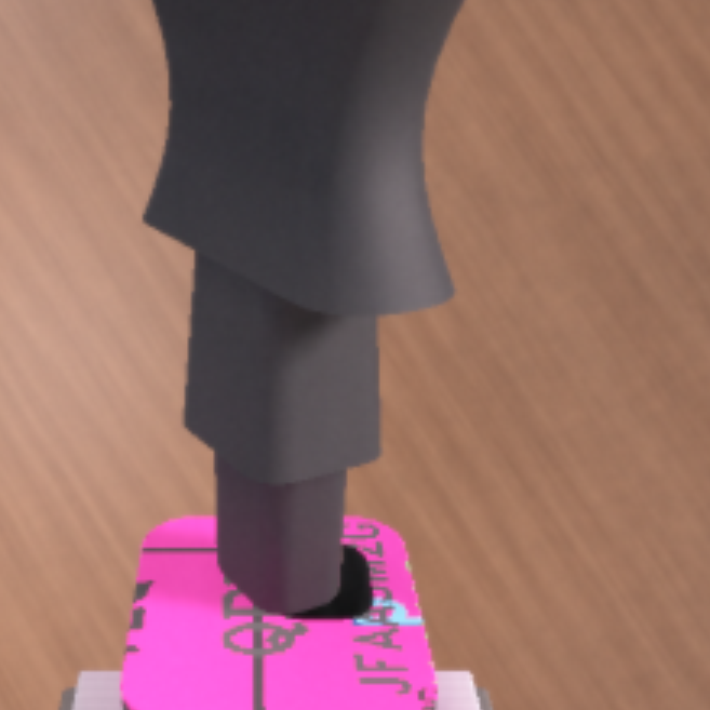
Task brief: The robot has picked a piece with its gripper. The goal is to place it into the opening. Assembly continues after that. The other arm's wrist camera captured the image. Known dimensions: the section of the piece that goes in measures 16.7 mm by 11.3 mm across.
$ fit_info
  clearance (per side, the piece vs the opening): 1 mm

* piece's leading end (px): [276, 578]
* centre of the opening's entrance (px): [317, 579]
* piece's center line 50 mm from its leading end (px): [285, 115]
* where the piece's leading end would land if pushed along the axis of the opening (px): [276, 580]
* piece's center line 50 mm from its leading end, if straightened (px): [287, 115]
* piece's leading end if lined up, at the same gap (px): [317, 578]
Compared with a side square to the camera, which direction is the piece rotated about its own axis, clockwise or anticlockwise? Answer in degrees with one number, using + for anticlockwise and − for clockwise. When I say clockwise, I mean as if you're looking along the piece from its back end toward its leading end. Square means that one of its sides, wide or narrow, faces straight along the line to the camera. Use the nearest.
31
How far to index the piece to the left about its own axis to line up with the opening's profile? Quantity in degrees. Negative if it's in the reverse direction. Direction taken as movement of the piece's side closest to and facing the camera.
29
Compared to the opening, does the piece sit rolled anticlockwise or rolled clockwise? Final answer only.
anticlockwise
